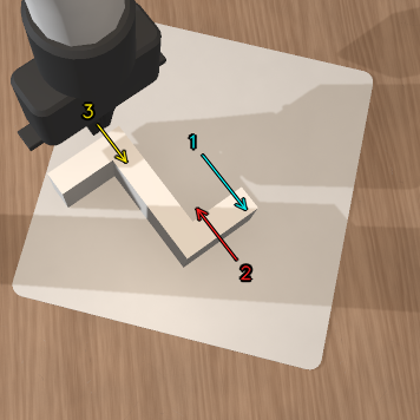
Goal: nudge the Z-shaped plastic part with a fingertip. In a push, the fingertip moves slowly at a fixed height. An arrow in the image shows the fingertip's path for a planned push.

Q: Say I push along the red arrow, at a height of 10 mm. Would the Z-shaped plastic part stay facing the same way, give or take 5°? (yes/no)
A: no
